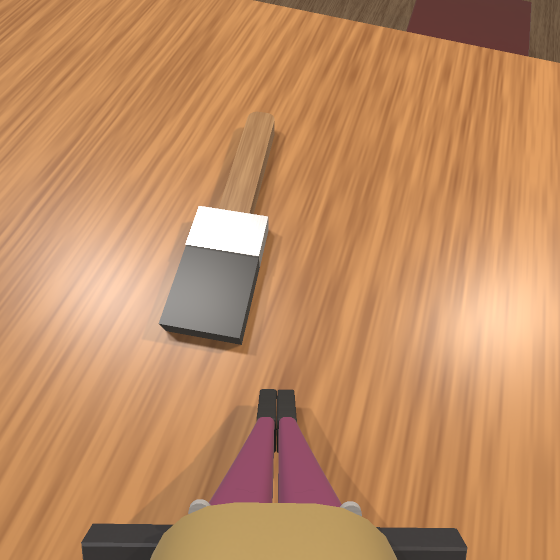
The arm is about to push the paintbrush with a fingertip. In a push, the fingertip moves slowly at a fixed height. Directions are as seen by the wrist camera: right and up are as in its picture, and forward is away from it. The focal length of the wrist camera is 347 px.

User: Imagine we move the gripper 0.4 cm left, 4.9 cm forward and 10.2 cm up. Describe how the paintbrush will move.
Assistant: It slides along with almost no turn.

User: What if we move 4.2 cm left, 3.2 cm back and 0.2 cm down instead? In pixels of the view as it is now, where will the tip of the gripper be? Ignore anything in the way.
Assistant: [156, 442]
